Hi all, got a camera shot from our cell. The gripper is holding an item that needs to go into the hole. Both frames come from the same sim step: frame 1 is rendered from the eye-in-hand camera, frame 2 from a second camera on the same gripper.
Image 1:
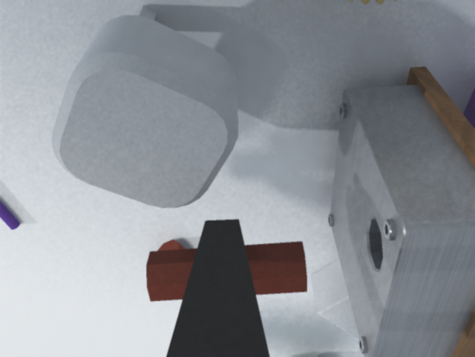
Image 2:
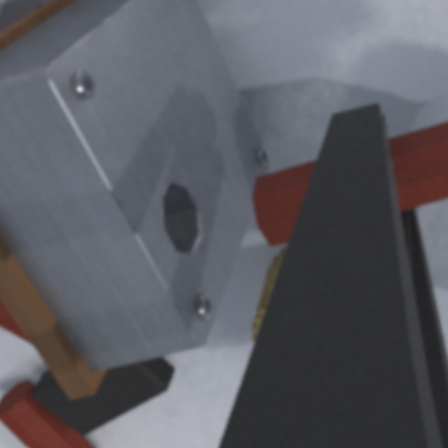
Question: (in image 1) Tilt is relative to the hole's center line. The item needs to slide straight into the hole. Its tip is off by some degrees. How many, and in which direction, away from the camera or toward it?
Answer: 1.5 degrees, toward the camera.

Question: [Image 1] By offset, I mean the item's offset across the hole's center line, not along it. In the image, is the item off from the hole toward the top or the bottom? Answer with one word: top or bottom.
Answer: bottom

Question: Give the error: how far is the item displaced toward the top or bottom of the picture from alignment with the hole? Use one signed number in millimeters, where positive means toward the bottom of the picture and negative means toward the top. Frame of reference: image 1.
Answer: +4.6 mm

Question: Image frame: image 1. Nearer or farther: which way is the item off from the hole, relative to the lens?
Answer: Nearer

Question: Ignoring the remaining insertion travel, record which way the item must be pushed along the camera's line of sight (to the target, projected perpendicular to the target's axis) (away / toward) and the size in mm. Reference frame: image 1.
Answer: Away, 3.3 mm
